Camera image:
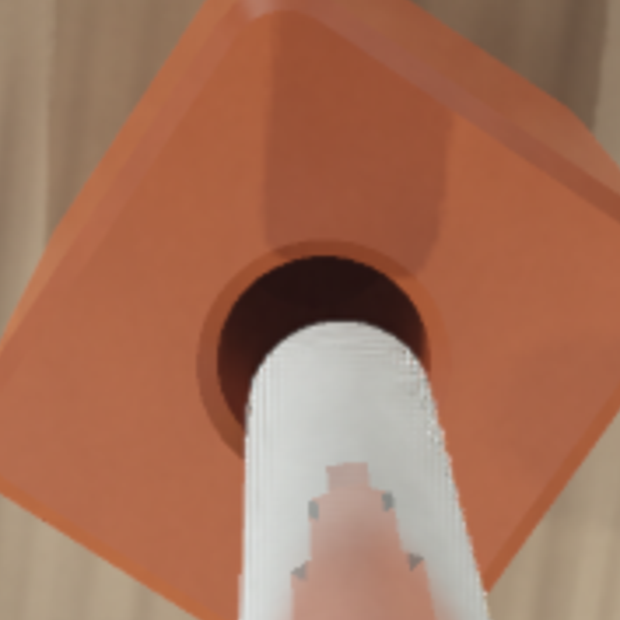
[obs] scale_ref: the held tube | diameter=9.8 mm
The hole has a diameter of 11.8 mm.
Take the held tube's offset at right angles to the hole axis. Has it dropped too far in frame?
Yes

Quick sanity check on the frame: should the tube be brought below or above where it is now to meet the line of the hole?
Above

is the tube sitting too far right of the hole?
yes

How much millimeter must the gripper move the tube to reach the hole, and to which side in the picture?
0.8 mm to the left

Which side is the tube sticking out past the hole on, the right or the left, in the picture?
right
